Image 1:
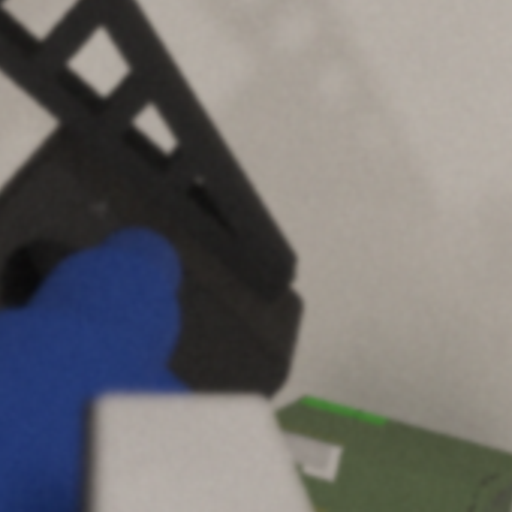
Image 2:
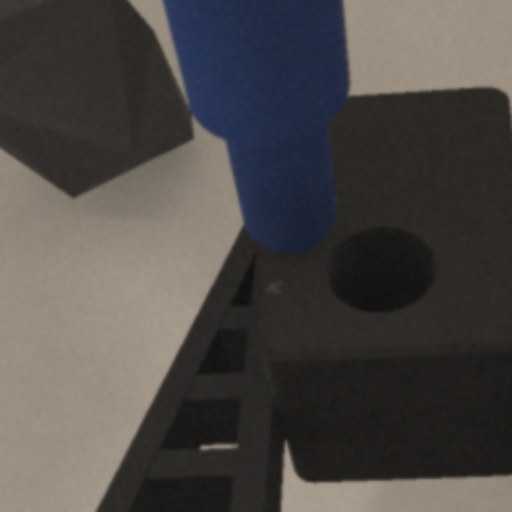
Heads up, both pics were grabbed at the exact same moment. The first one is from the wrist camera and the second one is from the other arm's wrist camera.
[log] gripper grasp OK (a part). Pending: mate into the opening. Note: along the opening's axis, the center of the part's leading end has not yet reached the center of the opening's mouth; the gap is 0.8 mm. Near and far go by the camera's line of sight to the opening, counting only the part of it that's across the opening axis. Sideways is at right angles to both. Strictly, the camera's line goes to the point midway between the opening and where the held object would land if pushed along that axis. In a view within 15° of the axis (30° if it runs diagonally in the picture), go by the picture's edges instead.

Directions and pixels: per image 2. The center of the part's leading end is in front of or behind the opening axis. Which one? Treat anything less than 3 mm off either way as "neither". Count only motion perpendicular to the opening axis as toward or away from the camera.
behind
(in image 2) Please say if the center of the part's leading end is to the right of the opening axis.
no
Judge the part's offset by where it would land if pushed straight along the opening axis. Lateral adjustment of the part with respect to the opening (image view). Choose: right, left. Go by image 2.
Right
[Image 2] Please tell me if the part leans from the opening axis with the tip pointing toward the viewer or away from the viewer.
away
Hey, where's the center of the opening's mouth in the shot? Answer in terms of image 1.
(47, 287)
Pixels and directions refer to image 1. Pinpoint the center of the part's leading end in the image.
(139, 266)
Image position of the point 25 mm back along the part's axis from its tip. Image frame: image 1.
(81, 361)
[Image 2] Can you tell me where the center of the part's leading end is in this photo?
(292, 225)
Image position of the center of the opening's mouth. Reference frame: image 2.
(381, 268)
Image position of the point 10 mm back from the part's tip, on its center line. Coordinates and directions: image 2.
(276, 131)
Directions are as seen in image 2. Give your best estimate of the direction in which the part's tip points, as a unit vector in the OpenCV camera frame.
[0.07, 0.57, 0.82]
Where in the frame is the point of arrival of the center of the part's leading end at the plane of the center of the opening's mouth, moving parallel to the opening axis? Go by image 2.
(293, 231)
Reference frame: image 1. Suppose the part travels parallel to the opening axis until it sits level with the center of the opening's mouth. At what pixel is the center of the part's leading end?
(140, 263)
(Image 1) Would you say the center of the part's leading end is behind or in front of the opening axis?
in front
